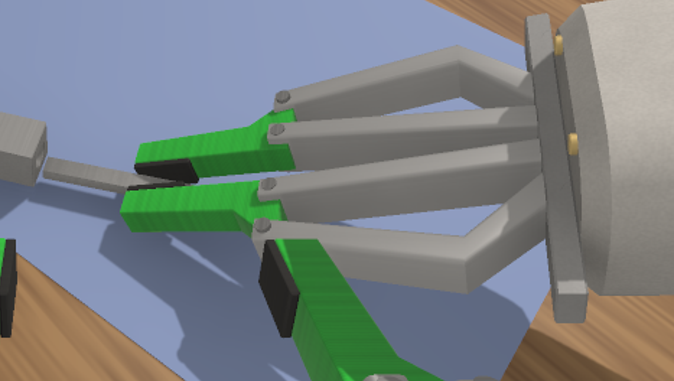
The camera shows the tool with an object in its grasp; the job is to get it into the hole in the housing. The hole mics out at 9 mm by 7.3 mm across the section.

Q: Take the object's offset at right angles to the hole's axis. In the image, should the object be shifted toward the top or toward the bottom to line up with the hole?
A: Toward the top
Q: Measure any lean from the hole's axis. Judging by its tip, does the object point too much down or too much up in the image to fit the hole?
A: down
